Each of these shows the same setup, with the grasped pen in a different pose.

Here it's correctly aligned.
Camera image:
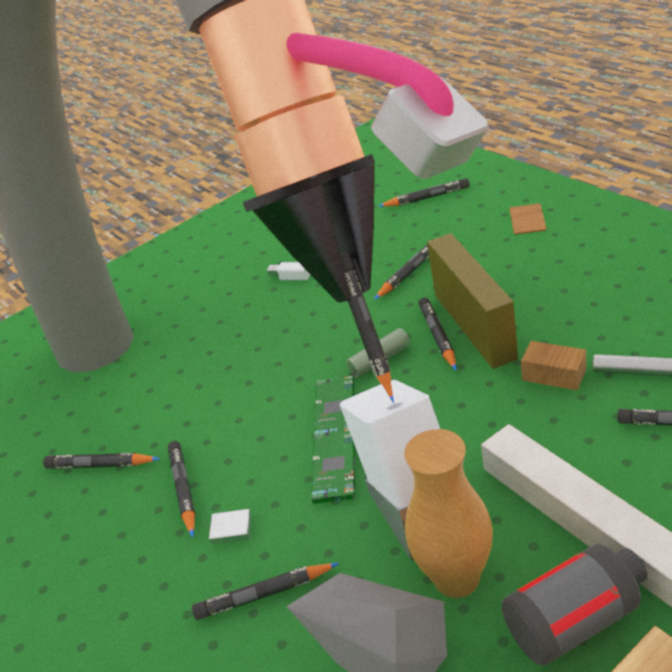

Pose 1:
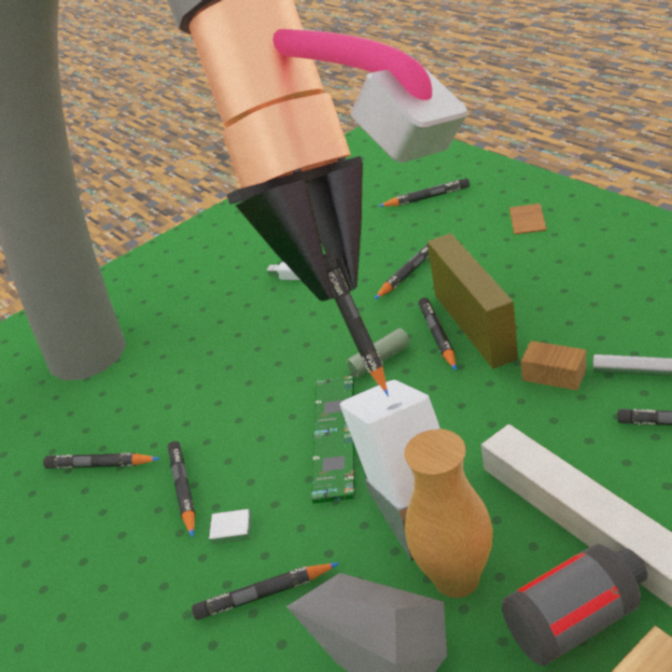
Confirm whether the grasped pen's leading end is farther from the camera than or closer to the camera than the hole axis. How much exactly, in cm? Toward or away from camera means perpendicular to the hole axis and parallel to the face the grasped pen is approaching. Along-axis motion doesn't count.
farther, 0.19 cm
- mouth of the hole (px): (394, 406)

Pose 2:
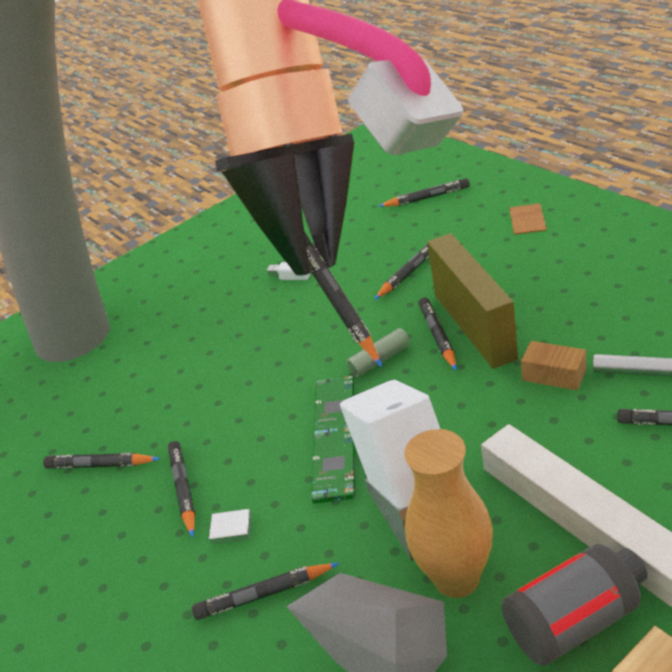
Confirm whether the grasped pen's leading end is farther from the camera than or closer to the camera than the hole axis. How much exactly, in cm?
farther, 0.64 cm
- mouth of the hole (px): (394, 406)

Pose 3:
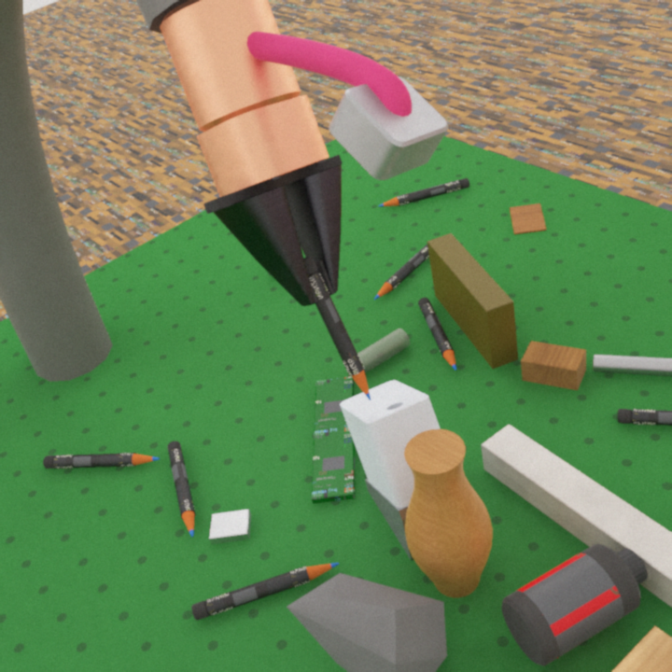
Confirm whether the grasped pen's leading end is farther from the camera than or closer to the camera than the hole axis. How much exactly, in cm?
0.00 cm
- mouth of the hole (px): (394, 406)

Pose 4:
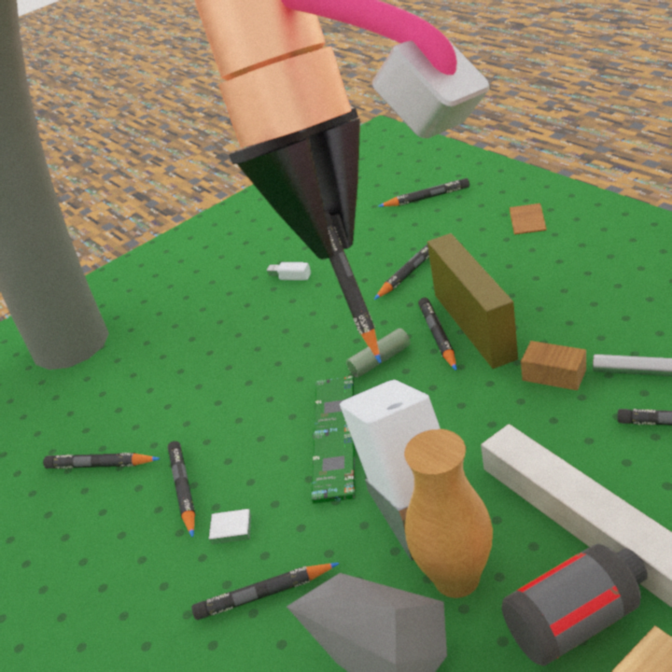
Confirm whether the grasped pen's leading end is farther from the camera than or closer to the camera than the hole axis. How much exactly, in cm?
closer, 0.62 cm
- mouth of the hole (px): (394, 406)

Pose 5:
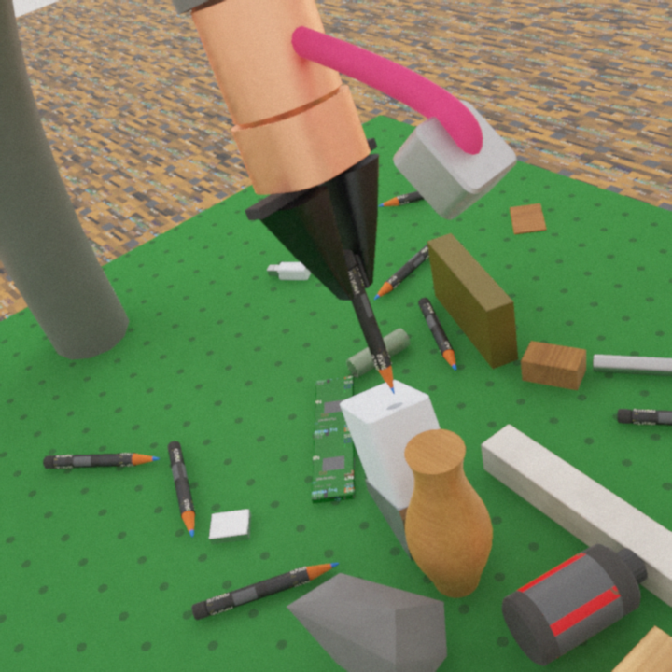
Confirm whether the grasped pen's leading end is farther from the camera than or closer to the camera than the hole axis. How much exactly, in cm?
farther, 0.11 cm
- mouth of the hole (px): (394, 406)

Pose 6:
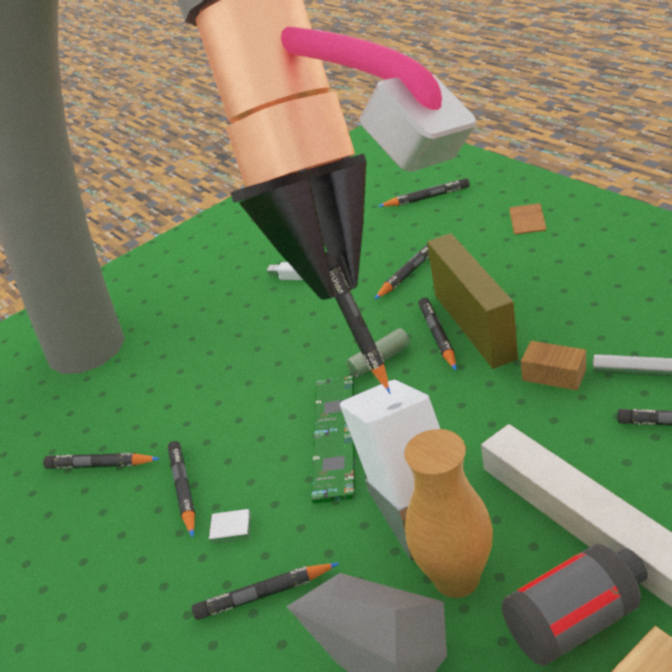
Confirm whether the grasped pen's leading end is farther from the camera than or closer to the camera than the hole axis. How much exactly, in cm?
farther, 0.37 cm
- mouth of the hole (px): (394, 406)

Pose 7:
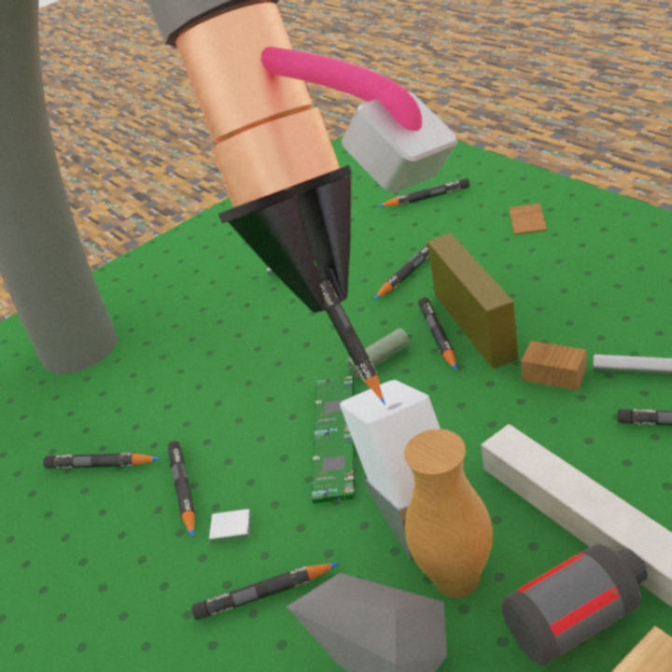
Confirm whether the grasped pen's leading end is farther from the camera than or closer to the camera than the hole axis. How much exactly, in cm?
farther, 0.57 cm
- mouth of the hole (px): (394, 406)
